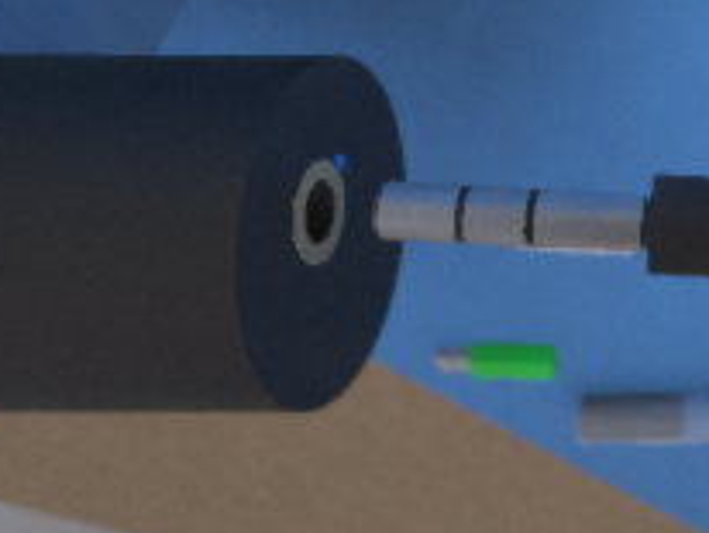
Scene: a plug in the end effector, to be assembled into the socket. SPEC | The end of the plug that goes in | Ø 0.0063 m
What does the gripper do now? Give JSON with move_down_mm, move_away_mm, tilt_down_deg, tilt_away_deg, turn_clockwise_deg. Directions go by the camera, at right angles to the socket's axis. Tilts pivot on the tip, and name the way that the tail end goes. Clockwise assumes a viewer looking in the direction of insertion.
{"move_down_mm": 0.3, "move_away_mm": -0.2, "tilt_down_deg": -3, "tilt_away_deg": -5, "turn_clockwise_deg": 0}
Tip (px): (378, 209)
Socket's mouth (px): (320, 211)
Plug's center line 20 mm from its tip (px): (561, 219)
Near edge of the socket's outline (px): (303, 211)
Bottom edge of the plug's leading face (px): (376, 229)
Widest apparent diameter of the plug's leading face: 41 px
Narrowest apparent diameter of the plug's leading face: 13 px
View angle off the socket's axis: 64°
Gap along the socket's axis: 6.4 mm
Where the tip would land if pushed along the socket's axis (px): (321, 209)
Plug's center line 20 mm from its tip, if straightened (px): (559, 210)
